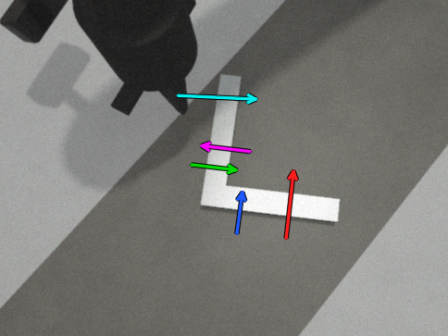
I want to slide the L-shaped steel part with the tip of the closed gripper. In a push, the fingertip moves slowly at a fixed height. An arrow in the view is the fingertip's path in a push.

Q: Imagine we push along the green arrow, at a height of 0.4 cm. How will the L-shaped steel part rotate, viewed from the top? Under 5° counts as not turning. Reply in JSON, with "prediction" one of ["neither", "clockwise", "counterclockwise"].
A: {"prediction": "neither"}
